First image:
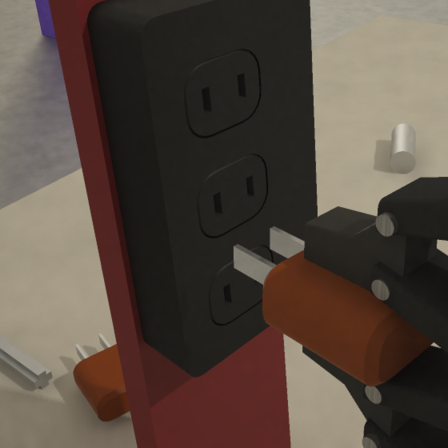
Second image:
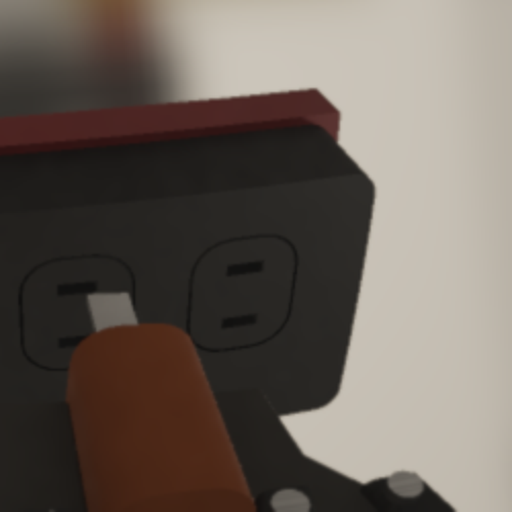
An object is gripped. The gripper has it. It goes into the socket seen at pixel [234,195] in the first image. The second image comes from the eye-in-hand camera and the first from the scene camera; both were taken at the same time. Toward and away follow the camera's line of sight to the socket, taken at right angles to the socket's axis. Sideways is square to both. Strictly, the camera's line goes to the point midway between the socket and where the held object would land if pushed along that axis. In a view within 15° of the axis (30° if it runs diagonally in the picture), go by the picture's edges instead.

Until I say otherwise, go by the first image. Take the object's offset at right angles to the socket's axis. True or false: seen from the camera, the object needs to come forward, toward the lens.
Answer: False
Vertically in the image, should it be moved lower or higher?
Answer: Higher
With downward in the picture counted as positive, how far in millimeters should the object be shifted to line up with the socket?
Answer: -10.0 mm
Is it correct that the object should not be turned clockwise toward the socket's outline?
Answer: Yes
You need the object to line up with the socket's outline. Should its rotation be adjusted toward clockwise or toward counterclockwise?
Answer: It should be adjusted toward counterclockwise.
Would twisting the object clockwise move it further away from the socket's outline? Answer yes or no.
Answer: Yes
